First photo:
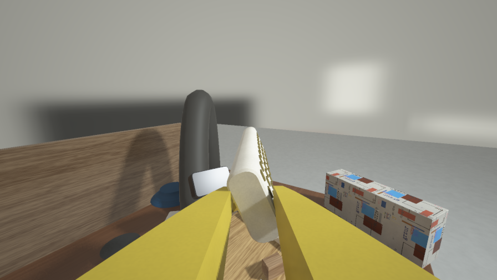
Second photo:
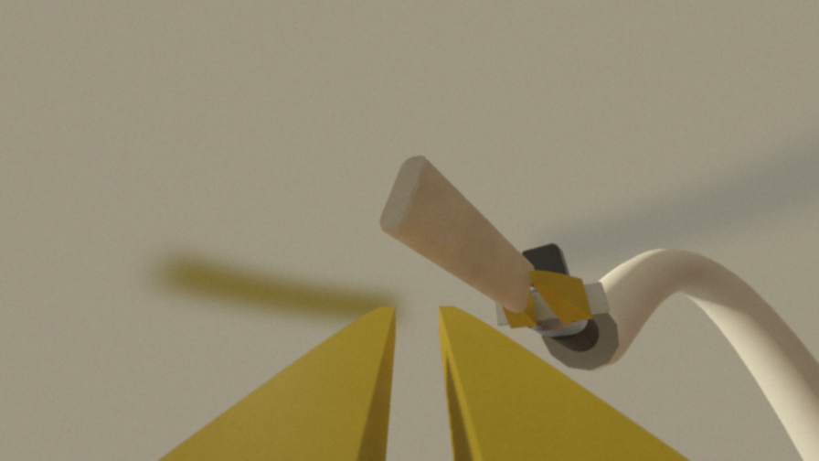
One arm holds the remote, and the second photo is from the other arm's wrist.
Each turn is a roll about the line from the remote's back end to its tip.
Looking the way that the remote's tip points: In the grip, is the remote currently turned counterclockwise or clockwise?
Counterclockwise
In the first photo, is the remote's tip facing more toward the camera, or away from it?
Away
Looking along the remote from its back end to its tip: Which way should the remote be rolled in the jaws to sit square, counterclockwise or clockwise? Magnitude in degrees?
Clockwise, 23°
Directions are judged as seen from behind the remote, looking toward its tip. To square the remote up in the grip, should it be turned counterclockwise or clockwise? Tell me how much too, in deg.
Clockwise, 23°
